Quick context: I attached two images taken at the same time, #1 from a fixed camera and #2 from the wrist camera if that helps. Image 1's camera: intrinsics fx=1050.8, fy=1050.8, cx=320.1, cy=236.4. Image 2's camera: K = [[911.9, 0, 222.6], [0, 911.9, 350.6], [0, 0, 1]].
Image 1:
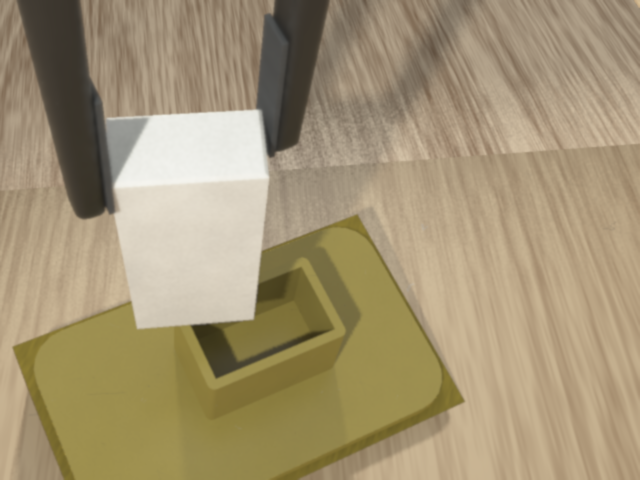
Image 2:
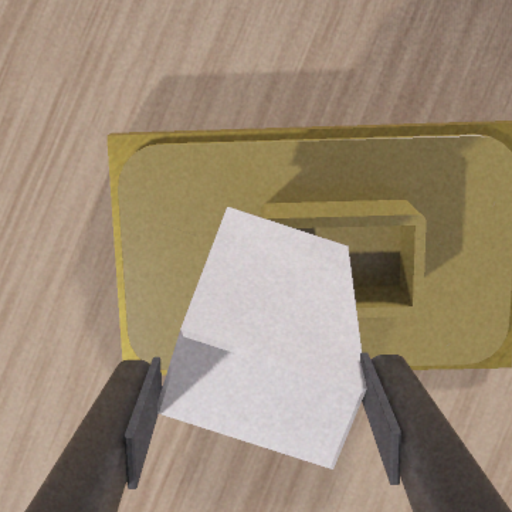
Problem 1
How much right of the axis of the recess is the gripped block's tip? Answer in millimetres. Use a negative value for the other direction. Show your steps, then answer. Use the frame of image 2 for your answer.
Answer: Tip at (277, 254), recess at (343, 268)
Gap along the axis ≈ 15.4 mm
Pushed straight in, it lands at (276, 242)
Its miss has a component of 67.5 px left
Scale that way ≈ 3.89 px/mm
Offset = 67.5 / 3.89 = 17.4 mm
Answer: -17.4
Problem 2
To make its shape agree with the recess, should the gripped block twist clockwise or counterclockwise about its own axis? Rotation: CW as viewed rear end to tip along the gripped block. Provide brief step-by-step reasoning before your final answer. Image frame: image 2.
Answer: Across its tip, its midline runs from (221, 236) to (334, 273)
Matched to the recess, that would run from (218, 255) to (337, 254)
So it's rolled about 19° clockwise
Answer: counterclockwise
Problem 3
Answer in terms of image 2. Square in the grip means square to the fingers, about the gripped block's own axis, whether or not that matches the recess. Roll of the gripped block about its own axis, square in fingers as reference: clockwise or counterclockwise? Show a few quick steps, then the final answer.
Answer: Across its tip, its midline runs from (221, 236) to (334, 273)
Square in the fingers, that would run from (218, 255) to (337, 254)
So it's rolled about 19° clockwise
Answer: clockwise
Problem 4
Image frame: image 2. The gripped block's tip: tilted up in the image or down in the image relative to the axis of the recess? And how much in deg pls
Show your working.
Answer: Tip at (277, 254)
50 mm back along its center line: (268, 327)
If it were straight, that would be at (284, 309)
The difference has a component of 17.8 px down in the image
At about 5.08 px/mm, that's 17.8 / 5.08 = 3.5 mm
Its rear end leans asin(3.5 / 50) = 4° that way, so its tip points up in the image
Answer: up, 4°
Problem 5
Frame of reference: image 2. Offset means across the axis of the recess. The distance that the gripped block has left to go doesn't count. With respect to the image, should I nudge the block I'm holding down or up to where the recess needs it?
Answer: down
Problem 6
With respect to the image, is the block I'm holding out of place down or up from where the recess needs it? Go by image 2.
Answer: up
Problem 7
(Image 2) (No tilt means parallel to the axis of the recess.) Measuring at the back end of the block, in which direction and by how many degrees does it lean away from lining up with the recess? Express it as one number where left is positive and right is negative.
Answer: +3°
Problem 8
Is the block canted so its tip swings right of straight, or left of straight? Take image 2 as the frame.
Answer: Right
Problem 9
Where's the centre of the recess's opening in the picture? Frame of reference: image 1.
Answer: (260, 321)
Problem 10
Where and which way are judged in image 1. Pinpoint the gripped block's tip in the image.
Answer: (193, 298)
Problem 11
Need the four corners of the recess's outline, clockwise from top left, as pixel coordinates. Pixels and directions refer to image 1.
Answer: (184, 312), (301, 266), (335, 329), (215, 379)
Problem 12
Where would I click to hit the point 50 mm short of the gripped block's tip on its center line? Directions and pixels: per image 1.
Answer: (190, 219)
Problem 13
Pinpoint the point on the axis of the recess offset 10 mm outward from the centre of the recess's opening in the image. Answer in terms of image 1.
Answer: (262, 305)
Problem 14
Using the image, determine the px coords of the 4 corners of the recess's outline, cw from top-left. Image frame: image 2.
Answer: (271, 229), (415, 225), (412, 306), (273, 309)
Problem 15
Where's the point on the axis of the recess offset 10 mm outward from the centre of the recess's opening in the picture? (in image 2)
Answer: (346, 277)
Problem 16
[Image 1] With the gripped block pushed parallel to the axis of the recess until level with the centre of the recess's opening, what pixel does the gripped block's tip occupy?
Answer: (193, 321)
